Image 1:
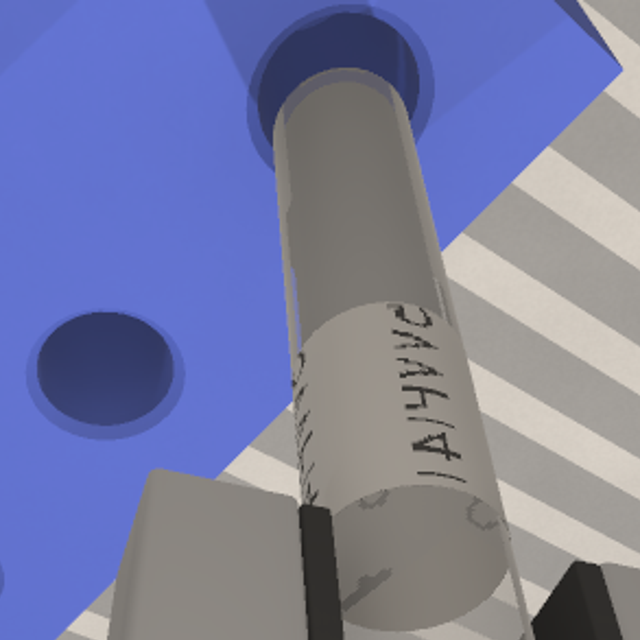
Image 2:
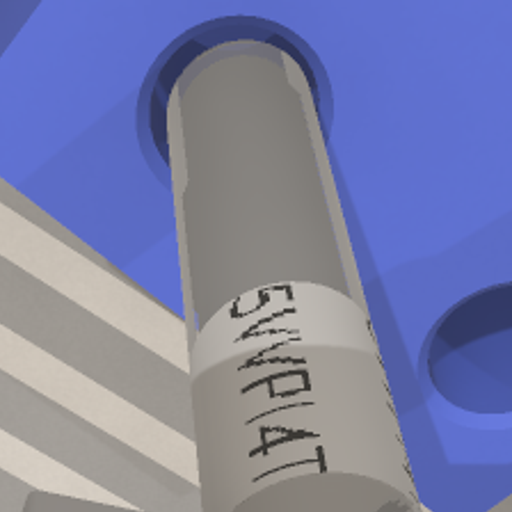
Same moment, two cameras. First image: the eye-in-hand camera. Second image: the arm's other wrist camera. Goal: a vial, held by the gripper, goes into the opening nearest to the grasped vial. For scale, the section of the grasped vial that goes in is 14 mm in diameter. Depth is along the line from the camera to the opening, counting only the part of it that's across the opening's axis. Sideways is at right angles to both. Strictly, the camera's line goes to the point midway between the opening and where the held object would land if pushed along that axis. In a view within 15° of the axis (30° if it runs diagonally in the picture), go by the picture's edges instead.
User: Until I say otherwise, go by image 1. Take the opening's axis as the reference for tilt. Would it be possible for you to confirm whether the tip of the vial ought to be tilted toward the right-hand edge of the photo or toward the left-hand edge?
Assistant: It ought to be tilted toward the left-hand edge.
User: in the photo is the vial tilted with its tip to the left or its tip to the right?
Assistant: right
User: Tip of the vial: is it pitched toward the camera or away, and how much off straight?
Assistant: Away, 2°
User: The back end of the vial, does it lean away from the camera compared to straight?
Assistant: No
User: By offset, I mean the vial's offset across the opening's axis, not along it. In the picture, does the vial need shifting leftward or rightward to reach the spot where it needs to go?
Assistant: It needs shifting rightward.
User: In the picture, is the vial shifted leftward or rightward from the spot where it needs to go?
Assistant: It's shifted leftward.
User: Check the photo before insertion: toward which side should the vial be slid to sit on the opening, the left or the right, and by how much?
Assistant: The right, 1 mm
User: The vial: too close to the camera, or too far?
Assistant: Too far
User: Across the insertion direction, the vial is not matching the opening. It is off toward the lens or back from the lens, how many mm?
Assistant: Back from the lens, 2 mm.
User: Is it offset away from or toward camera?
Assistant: Away
